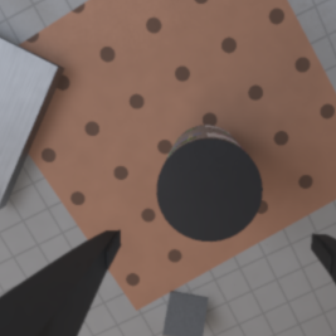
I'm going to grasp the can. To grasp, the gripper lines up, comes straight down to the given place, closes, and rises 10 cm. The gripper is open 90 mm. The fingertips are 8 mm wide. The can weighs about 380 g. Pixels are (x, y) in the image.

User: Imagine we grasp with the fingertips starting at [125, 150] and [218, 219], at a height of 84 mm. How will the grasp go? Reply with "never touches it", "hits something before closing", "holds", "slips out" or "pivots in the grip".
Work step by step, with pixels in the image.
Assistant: Way in: a finger hits the can at [225, 230].
Answer: hits something before closing
